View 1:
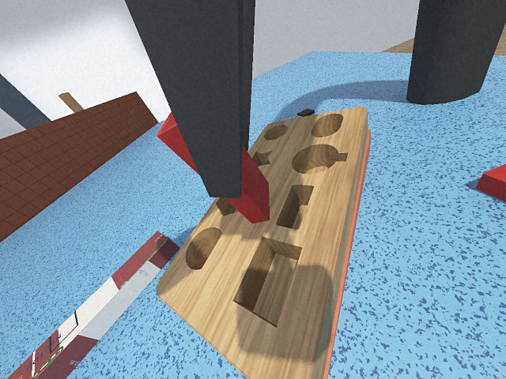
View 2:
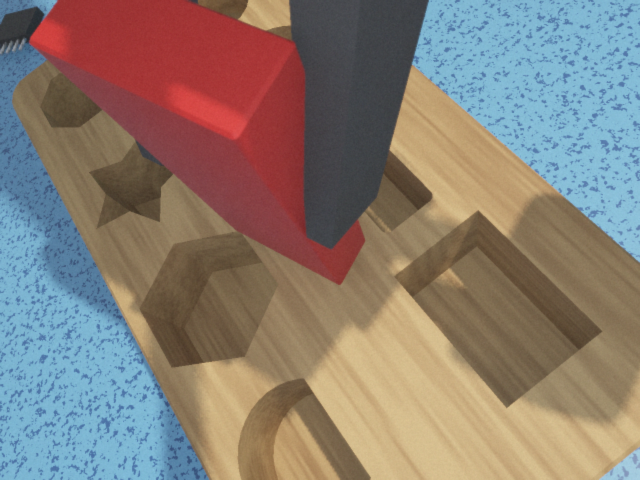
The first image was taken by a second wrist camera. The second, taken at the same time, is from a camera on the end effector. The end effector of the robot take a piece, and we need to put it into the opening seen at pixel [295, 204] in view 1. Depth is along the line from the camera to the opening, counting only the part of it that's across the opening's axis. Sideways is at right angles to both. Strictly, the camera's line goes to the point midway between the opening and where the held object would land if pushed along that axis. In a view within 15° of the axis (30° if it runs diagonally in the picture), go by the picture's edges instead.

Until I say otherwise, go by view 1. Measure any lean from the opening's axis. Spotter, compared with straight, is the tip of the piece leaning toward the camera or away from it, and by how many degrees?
Away from the camera, 5°
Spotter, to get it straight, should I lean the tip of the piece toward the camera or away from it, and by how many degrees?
Toward the camera, 5°
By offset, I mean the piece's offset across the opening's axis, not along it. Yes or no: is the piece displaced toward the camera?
No
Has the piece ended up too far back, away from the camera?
Yes
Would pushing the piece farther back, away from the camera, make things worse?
Yes
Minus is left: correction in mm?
22.8 mm
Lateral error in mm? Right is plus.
-22.8 mm
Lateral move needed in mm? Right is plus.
22.8 mm
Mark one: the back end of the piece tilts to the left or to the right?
left
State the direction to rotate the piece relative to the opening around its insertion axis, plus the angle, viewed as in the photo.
clockwise, 23°
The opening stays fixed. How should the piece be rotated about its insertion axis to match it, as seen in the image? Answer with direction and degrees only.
clockwise 23 degrees
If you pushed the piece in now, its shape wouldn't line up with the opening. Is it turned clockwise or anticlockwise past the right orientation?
It's turned anticlockwise past it.
